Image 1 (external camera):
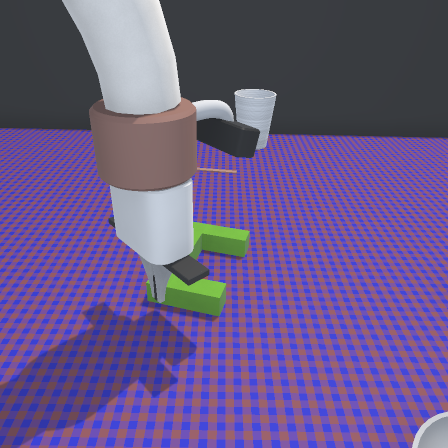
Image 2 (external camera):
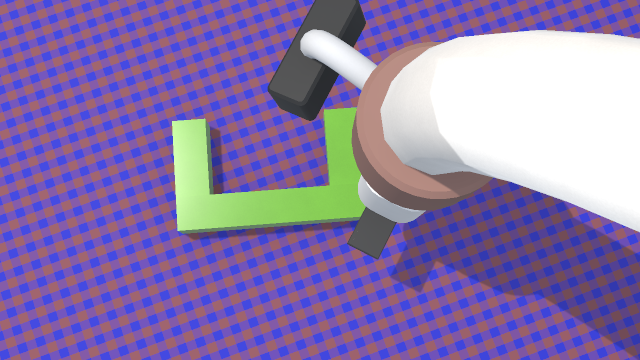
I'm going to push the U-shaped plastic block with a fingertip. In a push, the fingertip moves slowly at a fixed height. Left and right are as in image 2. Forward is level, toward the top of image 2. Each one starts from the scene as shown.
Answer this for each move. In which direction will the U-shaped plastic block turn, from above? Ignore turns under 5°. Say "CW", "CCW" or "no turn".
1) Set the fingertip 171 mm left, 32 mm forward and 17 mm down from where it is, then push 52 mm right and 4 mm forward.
CW
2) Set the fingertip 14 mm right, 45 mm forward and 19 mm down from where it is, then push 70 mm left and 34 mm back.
no turn
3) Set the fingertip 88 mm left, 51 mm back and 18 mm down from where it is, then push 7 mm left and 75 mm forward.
CW
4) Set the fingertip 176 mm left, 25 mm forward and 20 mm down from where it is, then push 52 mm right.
CW
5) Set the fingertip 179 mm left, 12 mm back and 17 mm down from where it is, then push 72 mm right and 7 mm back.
CCW
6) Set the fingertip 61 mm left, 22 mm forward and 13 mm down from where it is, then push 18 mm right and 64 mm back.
CW
